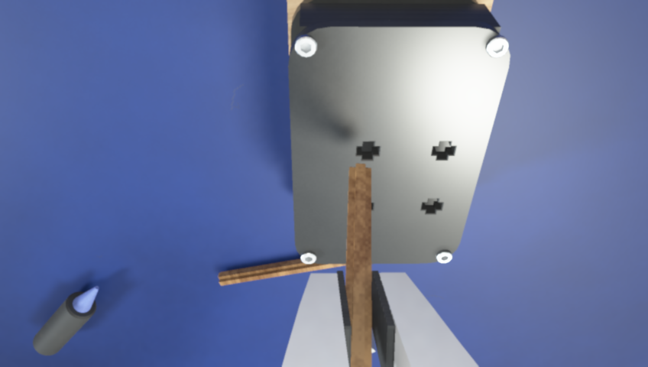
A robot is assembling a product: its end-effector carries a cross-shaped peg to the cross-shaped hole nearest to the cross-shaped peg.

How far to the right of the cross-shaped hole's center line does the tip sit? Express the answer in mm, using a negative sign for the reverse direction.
-3.5

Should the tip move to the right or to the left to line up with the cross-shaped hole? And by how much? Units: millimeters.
3.5 mm right

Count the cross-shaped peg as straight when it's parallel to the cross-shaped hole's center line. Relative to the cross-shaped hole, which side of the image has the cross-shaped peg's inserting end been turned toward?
Right

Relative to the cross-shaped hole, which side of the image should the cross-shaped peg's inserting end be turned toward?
Left

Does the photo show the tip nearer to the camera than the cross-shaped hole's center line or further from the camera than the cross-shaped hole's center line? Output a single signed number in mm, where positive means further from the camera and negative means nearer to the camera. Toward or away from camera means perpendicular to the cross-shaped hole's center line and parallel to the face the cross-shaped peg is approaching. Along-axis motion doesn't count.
-1.5

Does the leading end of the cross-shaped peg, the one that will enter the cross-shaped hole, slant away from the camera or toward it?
toward

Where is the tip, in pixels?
[360, 169]

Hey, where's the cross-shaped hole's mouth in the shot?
[368, 151]

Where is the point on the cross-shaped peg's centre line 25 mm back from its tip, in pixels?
[359, 236]

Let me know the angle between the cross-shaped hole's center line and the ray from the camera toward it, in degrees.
37

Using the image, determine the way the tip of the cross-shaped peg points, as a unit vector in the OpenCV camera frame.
[0.05, -0.81, 0.58]

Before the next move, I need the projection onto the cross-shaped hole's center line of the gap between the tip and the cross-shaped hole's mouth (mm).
11.0

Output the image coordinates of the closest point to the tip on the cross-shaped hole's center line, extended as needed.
[371, 171]

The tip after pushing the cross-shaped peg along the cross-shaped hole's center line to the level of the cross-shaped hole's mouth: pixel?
[357, 149]

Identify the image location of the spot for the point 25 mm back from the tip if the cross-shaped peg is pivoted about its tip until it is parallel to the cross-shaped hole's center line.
[366, 223]
